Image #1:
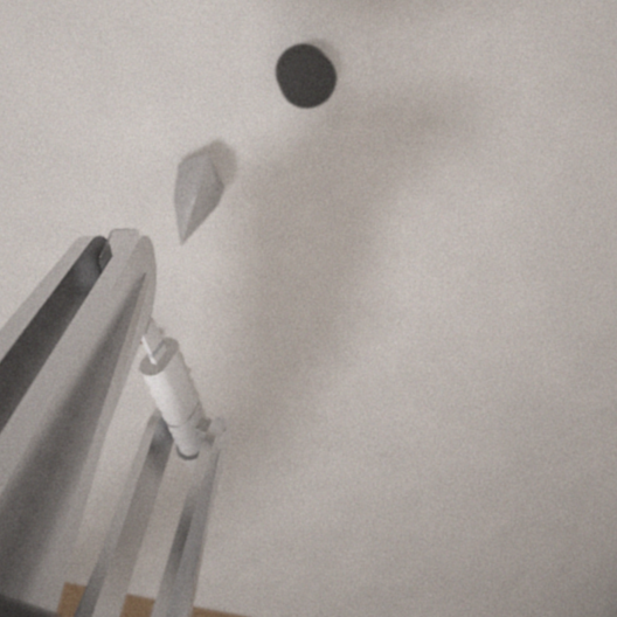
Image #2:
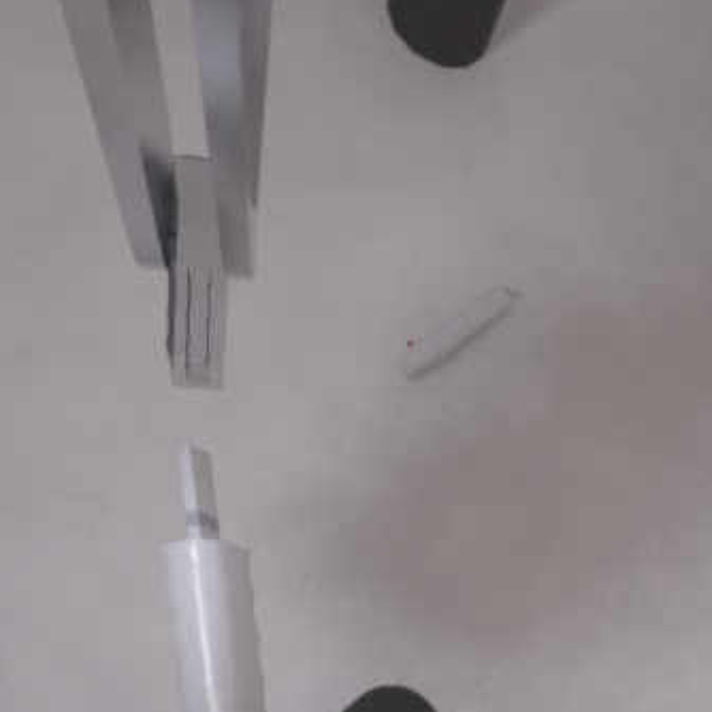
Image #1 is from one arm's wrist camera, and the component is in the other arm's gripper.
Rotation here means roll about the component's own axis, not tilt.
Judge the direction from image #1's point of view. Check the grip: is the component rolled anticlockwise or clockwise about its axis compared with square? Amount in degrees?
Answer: clockwise, 7.3°
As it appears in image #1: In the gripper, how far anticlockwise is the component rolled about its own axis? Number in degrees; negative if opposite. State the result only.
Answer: -7.3
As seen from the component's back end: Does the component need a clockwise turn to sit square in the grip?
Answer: yes
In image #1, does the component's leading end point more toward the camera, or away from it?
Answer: toward
